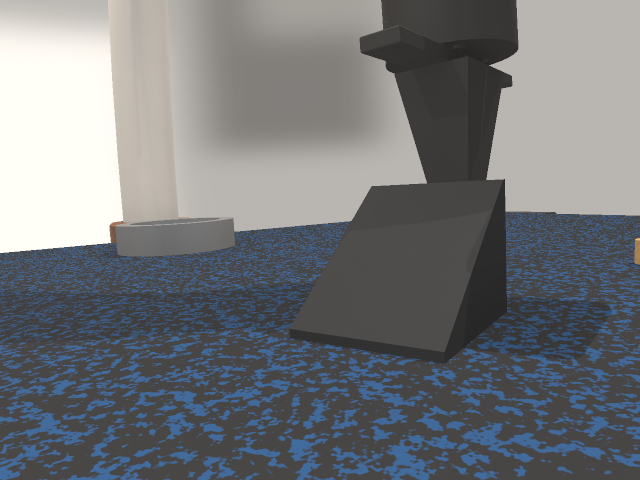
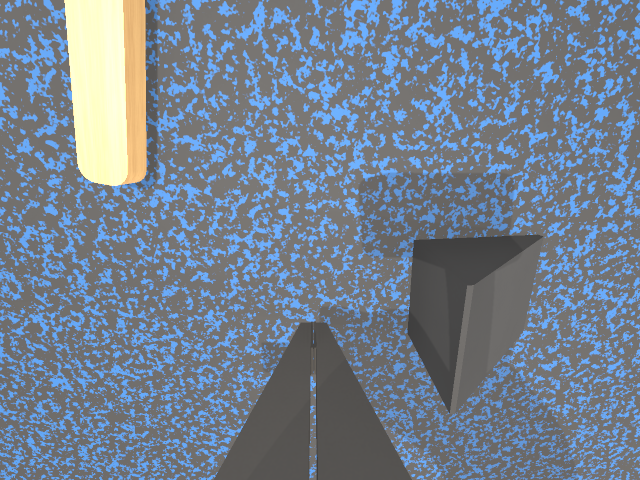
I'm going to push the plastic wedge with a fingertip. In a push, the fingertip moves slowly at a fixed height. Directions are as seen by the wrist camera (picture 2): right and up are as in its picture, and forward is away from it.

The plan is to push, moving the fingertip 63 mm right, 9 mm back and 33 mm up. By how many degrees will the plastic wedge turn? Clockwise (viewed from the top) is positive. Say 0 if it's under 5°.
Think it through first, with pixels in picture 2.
The push goes from (313, 333) to (474, 257).
In picture 2, it goes mostly right.
The center of mass is at (469, 304). Projected to the push's height, it's at (476, 310).
The push's line passes above the center of mass.
Pushing right, above the center of mass, turns it clockwise.
Answer: 30
